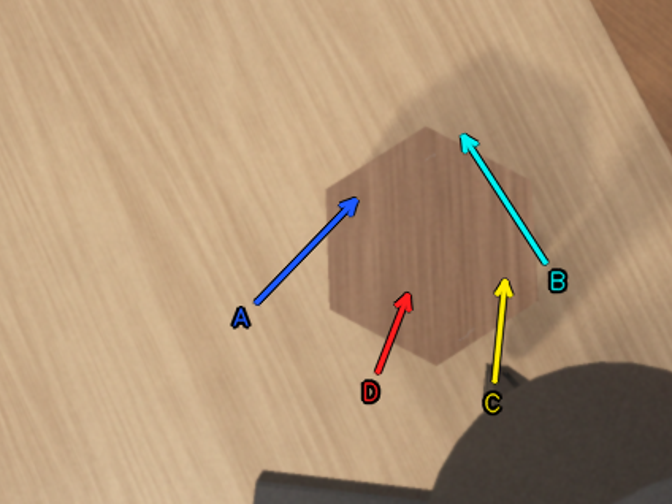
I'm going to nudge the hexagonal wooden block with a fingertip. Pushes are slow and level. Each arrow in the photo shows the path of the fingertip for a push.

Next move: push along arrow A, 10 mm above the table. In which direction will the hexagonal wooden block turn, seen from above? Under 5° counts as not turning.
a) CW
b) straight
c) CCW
a
